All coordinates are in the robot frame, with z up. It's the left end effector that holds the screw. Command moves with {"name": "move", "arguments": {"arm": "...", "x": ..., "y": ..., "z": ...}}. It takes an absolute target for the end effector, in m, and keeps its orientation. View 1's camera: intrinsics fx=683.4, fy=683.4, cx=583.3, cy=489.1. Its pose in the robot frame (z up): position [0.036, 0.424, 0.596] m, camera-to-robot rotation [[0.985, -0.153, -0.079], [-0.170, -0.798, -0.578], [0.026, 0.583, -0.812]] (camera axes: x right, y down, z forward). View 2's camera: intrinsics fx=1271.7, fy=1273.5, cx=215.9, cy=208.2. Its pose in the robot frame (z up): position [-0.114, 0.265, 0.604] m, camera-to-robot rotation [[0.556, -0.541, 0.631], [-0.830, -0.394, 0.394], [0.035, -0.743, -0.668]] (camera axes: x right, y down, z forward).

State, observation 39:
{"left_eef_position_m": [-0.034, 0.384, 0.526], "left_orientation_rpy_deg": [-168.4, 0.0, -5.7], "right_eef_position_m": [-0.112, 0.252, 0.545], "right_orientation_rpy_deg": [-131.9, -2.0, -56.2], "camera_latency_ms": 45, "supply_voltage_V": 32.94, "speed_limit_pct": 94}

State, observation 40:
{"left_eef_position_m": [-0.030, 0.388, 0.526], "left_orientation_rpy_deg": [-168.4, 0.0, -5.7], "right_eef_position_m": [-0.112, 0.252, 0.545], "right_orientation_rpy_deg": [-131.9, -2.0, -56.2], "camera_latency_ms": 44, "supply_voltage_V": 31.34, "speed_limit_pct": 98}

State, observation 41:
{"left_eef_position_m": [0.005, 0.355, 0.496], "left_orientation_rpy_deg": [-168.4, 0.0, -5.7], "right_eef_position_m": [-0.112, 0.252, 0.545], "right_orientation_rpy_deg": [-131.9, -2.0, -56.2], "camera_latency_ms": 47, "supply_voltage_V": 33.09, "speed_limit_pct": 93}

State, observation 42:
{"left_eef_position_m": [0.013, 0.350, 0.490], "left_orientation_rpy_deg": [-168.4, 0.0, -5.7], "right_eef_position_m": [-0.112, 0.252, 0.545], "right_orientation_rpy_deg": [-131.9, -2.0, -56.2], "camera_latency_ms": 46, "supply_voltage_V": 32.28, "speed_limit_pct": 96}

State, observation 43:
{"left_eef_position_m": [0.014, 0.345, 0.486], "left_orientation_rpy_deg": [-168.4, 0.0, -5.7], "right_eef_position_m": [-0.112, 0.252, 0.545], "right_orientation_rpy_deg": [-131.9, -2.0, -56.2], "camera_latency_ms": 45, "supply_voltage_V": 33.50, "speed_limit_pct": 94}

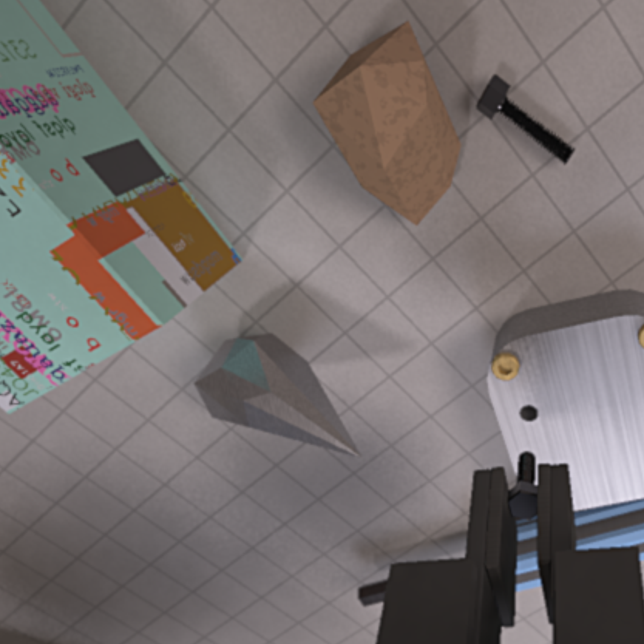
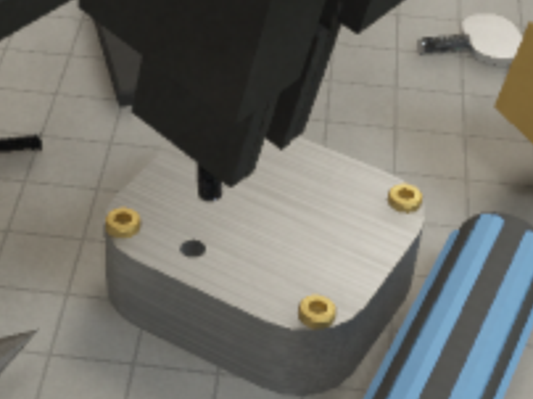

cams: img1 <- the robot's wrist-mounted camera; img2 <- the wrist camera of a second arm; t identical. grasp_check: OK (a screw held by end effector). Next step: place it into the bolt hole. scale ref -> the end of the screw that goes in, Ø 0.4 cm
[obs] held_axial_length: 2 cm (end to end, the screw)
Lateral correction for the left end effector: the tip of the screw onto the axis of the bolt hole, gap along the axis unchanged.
{"name": "move", "arguments": {"arm": "left", "x": 0.015, "y": 0.348, "z": 0.486}}

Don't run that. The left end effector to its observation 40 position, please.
{"name": "move", "arguments": {"arm": "left", "x": -0.030, "y": 0.388, "z": 0.526}}
